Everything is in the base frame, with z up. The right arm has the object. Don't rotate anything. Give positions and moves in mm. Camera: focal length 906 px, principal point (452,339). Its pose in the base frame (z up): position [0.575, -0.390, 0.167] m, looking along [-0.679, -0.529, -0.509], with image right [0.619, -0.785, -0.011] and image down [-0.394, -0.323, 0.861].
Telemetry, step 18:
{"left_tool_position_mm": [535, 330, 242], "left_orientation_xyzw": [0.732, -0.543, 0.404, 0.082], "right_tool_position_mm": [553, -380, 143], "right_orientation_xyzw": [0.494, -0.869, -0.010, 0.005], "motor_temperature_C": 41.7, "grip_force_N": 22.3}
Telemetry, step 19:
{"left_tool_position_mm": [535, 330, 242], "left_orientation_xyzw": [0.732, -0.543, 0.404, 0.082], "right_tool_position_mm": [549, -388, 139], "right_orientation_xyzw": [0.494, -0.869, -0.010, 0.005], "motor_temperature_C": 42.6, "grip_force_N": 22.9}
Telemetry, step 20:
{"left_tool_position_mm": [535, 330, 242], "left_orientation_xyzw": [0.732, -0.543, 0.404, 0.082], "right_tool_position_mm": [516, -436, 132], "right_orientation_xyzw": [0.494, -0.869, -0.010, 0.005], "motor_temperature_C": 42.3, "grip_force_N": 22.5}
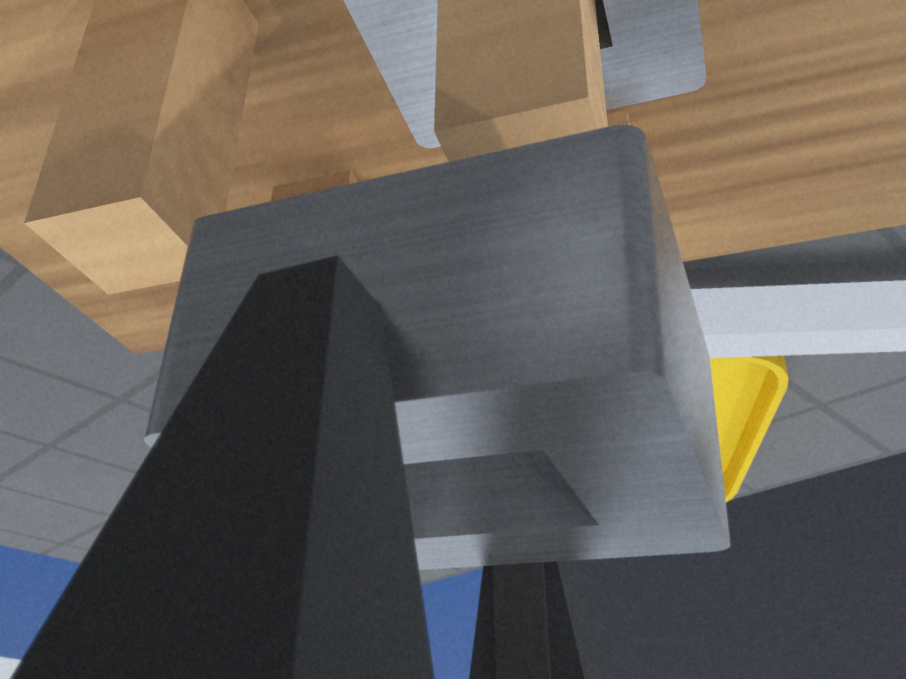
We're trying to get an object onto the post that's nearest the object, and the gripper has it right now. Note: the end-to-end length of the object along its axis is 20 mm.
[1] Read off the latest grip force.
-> 22.5 N
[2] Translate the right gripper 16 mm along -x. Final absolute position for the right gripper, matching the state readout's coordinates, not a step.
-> [500, -436, 132]
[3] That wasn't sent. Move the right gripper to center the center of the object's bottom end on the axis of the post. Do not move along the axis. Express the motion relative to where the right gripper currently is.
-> [5, -3, 0]
